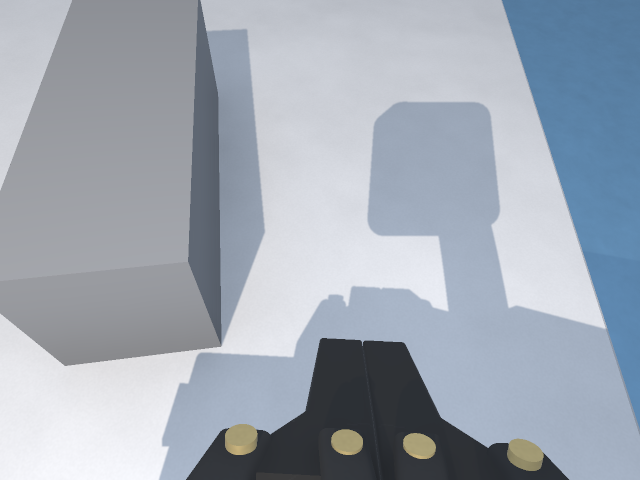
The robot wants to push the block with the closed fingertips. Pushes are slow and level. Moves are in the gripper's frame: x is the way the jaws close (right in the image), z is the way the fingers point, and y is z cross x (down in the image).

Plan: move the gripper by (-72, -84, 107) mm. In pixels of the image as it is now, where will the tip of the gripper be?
(182, 43)

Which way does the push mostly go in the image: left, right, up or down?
up

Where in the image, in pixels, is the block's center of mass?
(140, 152)

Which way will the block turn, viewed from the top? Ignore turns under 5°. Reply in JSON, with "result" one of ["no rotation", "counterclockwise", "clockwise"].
{"result": "counterclockwise"}

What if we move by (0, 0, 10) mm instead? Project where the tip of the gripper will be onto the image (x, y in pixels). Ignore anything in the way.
(356, 361)

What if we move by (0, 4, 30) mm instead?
(350, 337)
